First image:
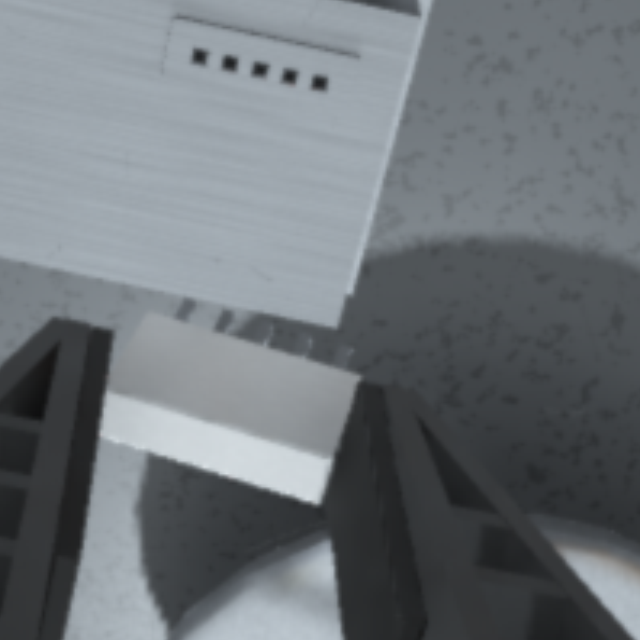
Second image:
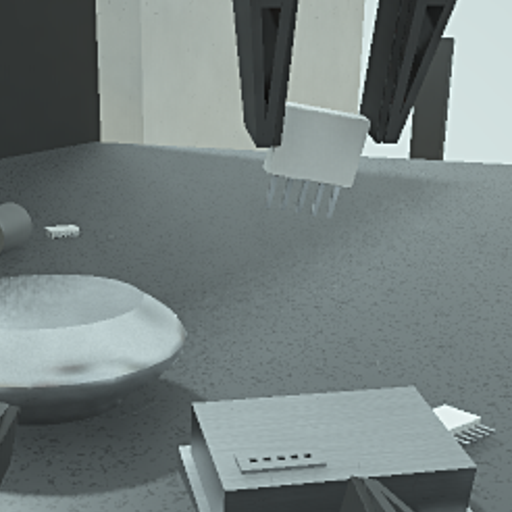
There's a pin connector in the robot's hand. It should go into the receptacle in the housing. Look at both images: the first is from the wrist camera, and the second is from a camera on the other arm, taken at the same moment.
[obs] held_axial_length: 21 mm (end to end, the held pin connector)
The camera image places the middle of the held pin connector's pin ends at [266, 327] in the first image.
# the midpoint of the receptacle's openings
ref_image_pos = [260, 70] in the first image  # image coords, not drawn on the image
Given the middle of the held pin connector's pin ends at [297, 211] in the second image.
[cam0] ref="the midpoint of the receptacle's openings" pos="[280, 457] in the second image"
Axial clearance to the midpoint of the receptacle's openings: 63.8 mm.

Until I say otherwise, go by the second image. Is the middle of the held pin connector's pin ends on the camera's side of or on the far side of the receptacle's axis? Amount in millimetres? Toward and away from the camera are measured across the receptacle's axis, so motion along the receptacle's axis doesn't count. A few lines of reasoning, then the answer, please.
The second image: leading end at [297, 211], receptacle at [280, 457]
The first image: leading end at [266, 327], receptacle at [260, 70]
Let g be the gap along the axis, d the offset away from the second image's camera, and s the offset to the right in the second image
s ≈ -1.4 mm
In the second image it looks 52.1 mm out along the axis: 0.83 g + 0.56 d = 52.1
In the first image it looks 21.9 mm out along the axis: 0.35 g + 0.82 d - 0.45 s = 21.9
Solving: g = 63.6 mm, d = -1.2 mm
Answer: Camera's side, 1.2 mm

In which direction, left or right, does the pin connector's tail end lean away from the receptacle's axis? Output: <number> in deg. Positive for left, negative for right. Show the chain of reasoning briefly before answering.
Leading end at [297, 211]
20 mm back along its center line: [324, 116]
If it were straight, that would be at [306, 115]
The difference has a component of 17.4 px right
At about 5.01 px/mm, that's 17.4 / 5.01 = 3.5 mm
Its tail end leans asin(3.5 / 20) = 10° that way, so its leading end points left
Answer: -10

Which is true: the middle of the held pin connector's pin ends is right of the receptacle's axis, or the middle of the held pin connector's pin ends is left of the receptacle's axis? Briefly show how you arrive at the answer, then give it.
Leading end at [297, 211], receptacle at [280, 457]
Gap along the axis ≈ 63.8 mm
Pushed straight in, it lands at [274, 459]
Its miss has a component of 5.5 px left
Scale that way ≈ 4.05 px/mm
Offset = 5.5 / 4.05 = 1.4 mm
Answer: Left
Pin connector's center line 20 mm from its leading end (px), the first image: [214, 438]
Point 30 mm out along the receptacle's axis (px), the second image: [290, 351]
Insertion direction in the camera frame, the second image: [-0.02, 0.85, 0.53]
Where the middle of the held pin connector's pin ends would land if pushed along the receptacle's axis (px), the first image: [275, 69]
